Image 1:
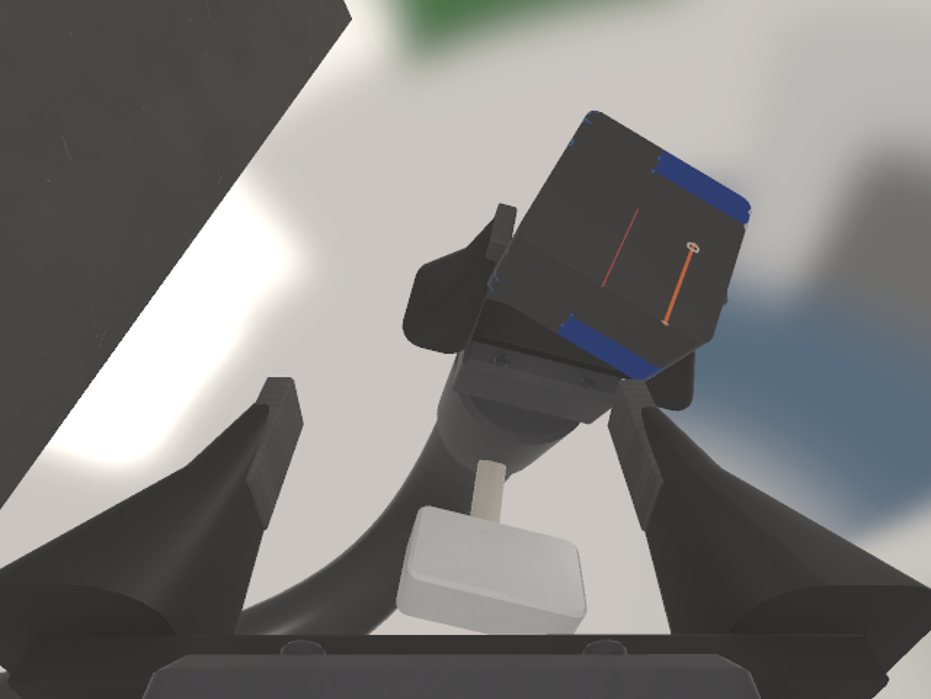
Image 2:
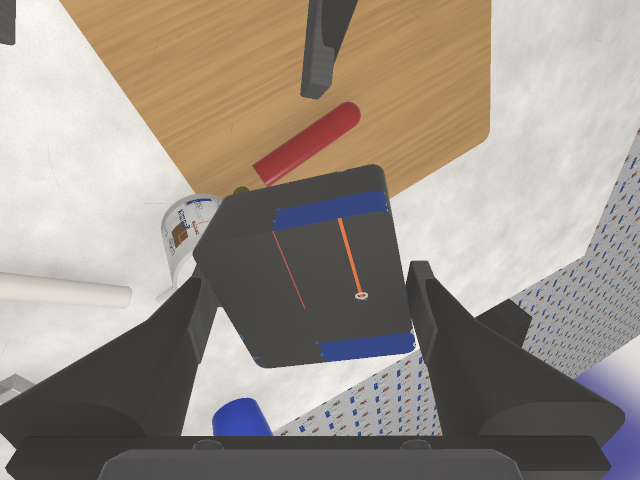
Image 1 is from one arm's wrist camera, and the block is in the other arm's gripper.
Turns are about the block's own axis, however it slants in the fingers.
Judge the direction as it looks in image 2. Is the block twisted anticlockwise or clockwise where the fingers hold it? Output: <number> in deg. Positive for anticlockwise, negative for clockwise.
+16.2

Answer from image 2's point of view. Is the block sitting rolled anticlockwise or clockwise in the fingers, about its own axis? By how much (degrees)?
Anticlockwise, 16.2°

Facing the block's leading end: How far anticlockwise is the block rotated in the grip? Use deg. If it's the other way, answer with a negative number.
-16.2

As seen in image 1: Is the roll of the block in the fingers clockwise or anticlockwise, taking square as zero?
Clockwise
